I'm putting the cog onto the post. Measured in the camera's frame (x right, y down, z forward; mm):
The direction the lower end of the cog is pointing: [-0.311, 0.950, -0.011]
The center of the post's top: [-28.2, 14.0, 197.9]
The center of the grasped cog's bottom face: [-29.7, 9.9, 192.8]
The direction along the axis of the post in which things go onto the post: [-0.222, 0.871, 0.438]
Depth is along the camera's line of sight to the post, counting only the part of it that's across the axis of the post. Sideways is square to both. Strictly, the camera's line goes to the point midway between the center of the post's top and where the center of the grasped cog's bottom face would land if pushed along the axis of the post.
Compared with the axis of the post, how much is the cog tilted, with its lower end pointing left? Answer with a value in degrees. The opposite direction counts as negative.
8
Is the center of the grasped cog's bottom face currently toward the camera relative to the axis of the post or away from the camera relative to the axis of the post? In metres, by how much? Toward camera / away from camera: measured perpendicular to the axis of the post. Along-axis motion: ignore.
0.0027 m toward
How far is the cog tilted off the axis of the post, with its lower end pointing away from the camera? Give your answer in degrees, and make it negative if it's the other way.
-26
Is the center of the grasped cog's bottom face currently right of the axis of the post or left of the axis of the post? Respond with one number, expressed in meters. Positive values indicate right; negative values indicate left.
-0.0029
